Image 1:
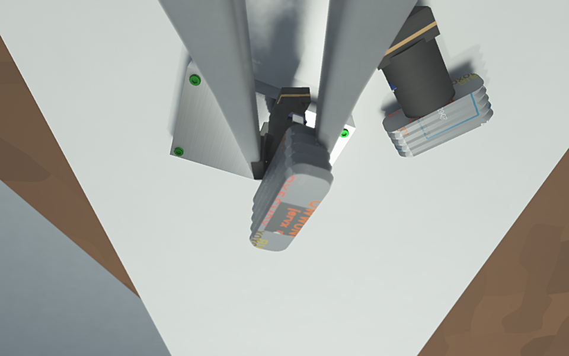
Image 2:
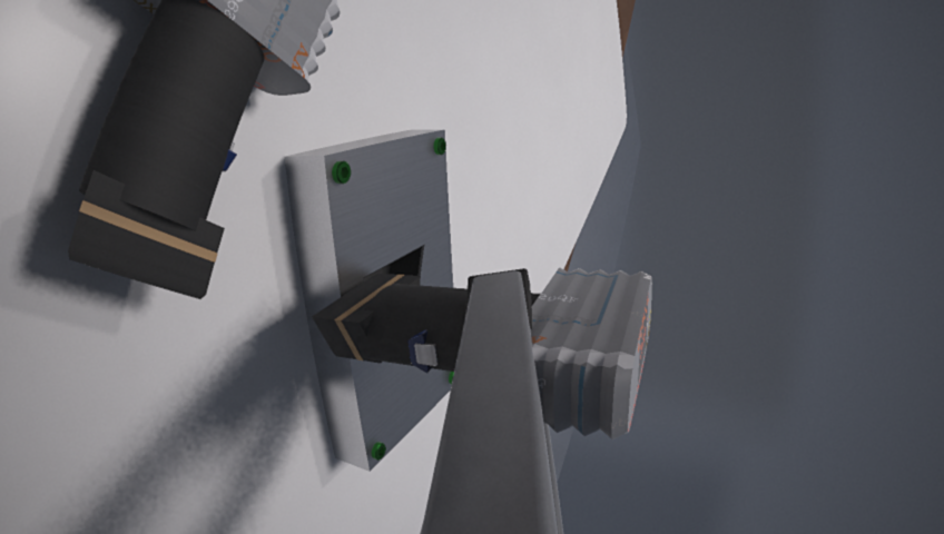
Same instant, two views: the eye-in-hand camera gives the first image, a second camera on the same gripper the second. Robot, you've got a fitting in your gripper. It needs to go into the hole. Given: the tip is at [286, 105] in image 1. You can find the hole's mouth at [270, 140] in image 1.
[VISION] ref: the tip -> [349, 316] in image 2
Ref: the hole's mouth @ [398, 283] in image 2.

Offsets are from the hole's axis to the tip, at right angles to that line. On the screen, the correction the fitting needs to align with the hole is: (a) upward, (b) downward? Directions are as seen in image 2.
(a) upward

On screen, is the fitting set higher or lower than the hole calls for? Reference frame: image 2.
lower

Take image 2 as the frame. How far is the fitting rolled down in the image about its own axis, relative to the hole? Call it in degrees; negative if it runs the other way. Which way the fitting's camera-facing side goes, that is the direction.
0

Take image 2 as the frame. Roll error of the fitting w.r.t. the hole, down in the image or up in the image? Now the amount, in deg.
0°

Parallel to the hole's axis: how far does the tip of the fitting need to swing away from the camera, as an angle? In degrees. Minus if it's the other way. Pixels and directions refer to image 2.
+3

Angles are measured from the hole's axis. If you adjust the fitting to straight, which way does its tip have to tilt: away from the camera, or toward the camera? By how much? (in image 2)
Away from the camera, 3 degrees

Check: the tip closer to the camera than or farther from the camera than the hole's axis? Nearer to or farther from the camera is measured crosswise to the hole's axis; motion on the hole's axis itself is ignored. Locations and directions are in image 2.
closer

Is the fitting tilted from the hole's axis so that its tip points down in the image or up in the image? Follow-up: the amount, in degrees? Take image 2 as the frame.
down, 4°
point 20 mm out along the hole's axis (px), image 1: [268, 159]
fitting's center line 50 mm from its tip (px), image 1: [286, 165]
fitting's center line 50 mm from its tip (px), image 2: [517, 333]
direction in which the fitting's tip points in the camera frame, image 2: [-0.92, -0.05, 0.39]
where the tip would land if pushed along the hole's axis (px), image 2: [344, 315]
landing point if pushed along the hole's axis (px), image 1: [286, 103]
